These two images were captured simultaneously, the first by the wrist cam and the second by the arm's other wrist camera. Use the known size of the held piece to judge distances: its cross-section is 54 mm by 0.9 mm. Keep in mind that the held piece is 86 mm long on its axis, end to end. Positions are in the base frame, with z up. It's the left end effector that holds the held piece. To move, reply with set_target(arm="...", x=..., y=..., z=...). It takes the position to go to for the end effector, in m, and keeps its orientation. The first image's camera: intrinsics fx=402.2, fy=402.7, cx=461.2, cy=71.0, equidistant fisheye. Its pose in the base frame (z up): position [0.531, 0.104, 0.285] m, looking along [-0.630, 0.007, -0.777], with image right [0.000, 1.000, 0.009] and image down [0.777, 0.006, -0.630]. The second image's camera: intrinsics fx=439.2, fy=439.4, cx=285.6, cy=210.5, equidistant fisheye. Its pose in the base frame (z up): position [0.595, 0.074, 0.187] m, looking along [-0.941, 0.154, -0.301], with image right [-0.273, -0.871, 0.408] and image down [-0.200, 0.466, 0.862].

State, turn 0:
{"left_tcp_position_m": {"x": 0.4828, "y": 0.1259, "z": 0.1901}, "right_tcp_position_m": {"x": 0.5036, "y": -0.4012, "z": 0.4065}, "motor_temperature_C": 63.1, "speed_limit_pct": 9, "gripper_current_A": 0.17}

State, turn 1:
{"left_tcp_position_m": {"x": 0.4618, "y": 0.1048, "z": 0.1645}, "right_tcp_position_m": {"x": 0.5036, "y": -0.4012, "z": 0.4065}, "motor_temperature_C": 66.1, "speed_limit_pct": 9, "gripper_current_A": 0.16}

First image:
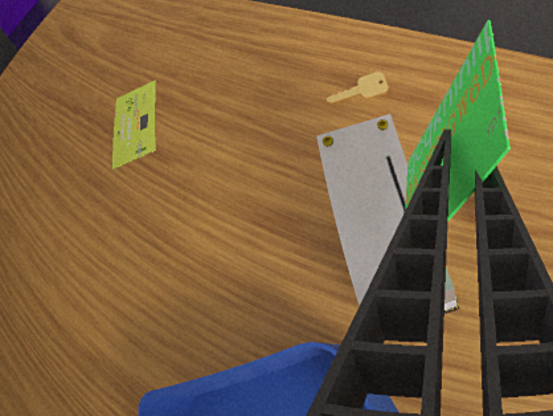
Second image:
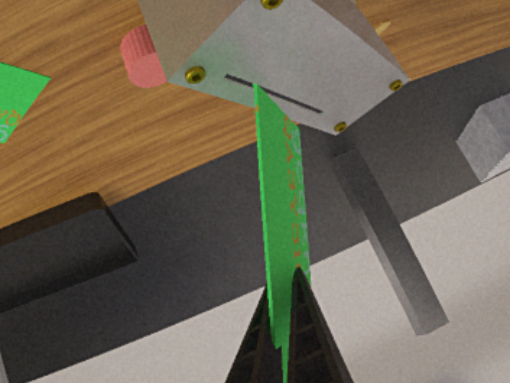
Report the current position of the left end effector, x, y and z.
{"x": 0.4618, "y": 0.1048, "z": 0.1645}
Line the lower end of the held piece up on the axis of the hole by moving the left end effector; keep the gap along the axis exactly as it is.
set_target(arm="left", x=0.4568, y=0.1029, z=0.1645)
